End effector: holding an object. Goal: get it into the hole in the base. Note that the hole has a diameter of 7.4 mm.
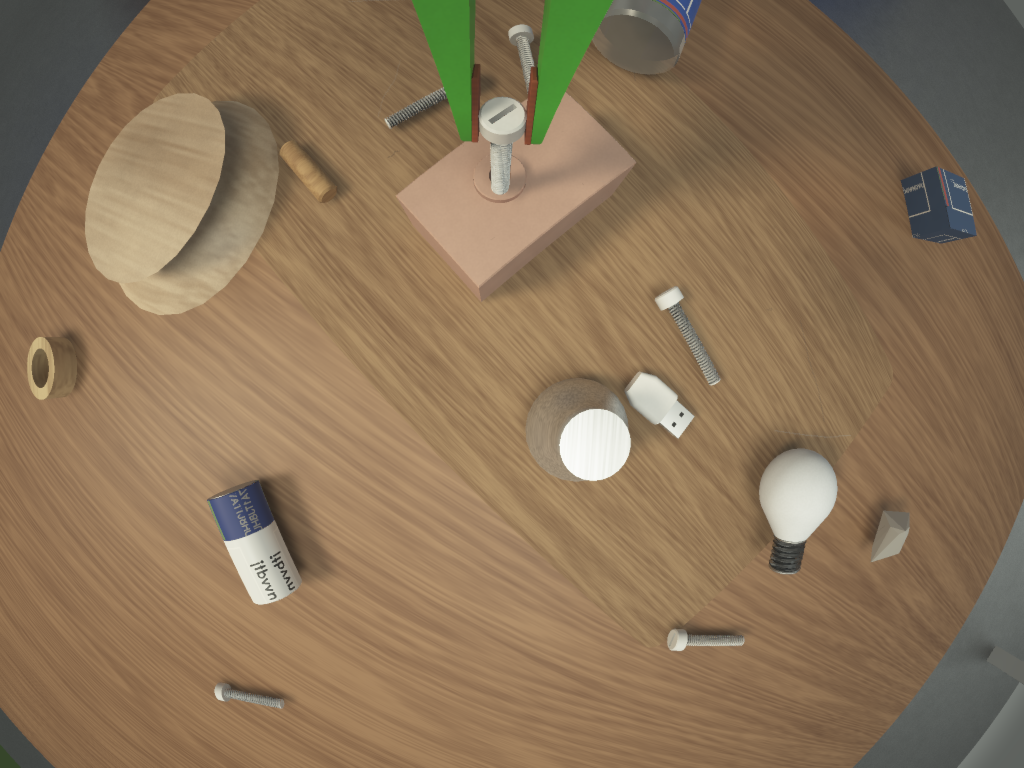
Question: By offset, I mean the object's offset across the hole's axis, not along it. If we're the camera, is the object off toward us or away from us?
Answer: toward us

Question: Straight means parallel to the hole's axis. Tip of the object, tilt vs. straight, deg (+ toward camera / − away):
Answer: 2.2°
